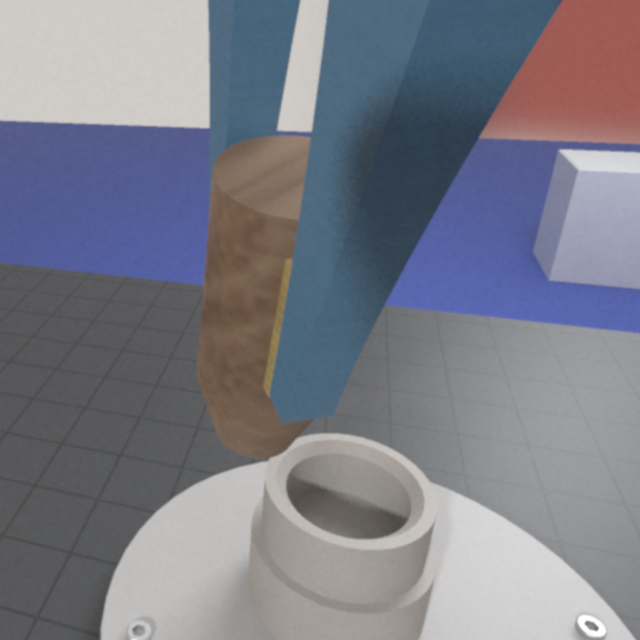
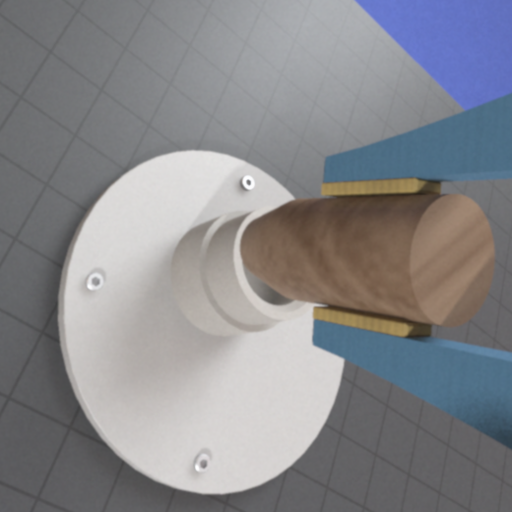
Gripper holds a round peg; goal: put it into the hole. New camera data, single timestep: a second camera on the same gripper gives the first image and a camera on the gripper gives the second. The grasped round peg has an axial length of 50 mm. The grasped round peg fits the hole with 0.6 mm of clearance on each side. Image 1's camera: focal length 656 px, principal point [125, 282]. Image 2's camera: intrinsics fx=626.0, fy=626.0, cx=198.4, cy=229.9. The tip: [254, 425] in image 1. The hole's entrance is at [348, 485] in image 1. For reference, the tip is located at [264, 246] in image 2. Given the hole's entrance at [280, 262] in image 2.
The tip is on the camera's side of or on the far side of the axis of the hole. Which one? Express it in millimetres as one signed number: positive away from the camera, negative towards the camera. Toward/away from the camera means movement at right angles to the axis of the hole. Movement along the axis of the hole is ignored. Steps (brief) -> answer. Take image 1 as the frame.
Image 1: tip at [254, 425], hole at [348, 485]
Image 2: tip at [264, 246], hole at [280, 262]
Let g be the gap along the axis, d the offset away from image 1's camera, and s the offset to the right in image 1
s ≈ -17.5 mm
In image 1 it looks 6.4 mm out along the axis: 0.76 g + 0.65 d + 0.05 s = 6.4
In image 2 it looks -4.4 mm across the axis (down is positive): -0.76 d + 0.65 s = -4.4
Solving: g = 17.4 mm, d = -9.2 mm
So: -9.2
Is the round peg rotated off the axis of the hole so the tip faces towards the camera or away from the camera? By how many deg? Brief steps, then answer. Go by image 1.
If it were straight, the round peg would be seen about 53° from end-on
It's seen about 40° from end-on
Its rear end leans 53 - 40 = 13° towards the camera, so its tip points away from the camera
So: Away, 13 deg
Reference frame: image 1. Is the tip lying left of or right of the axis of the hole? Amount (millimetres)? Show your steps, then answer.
Tip at [254, 425], hole at [348, 485]
Gap along the axis ≈ 17.5 mm
Pushed straight in, it lands at [249, 501]
Its miss has a component of 96.4 px left
Scale that way ≈ 5.5 px/mm
Offset = 96.4 / 5.5 = 17.5 mm
So: Left, 17.5 mm
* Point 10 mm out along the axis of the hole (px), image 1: [354, 443]
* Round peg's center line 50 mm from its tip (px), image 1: [297, 175]
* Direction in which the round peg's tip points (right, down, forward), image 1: [0.01, 0.78, 0.63]
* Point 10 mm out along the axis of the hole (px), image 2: [305, 255]
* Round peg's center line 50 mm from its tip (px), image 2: [453, 260]
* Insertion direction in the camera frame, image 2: [-0.55, 0.21, 0.81]
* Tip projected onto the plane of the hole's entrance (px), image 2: [221, 259]
